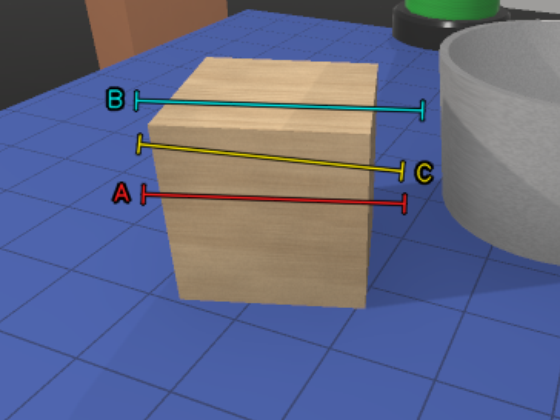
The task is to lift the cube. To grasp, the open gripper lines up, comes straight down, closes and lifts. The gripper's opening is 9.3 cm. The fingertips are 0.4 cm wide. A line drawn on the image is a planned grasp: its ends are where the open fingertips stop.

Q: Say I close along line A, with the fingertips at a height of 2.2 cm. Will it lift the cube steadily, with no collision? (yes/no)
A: yes
